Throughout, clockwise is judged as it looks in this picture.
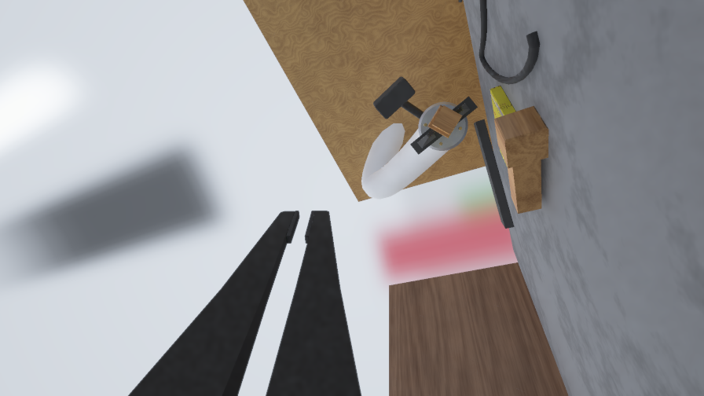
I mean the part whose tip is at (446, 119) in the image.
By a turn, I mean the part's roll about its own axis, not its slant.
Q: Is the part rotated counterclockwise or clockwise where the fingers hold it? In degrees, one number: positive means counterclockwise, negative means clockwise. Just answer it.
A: 19.9
